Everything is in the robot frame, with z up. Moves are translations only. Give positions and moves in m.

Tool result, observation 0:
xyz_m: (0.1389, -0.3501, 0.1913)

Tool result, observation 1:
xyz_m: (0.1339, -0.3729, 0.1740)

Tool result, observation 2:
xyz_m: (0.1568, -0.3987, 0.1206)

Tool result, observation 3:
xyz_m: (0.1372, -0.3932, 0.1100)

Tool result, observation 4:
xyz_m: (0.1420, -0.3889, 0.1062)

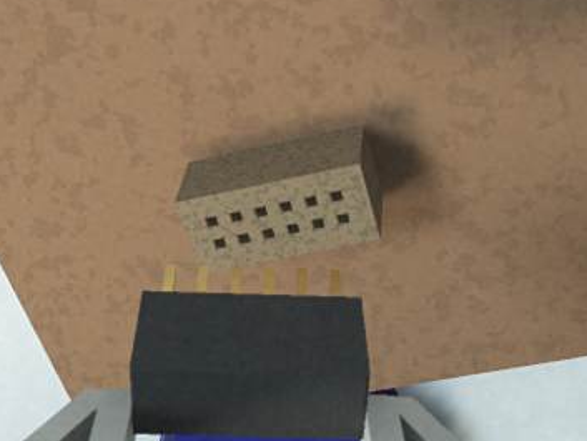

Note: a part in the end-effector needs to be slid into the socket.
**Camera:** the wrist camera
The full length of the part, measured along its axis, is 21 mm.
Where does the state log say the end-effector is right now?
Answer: (0.1420, -0.3889, 0.1062)

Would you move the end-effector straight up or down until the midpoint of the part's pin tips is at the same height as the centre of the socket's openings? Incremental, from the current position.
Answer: (0.0000, 0.0000, -0.0300)

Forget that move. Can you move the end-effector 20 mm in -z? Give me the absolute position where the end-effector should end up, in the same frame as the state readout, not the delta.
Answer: (0.1420, -0.3889, 0.0862)
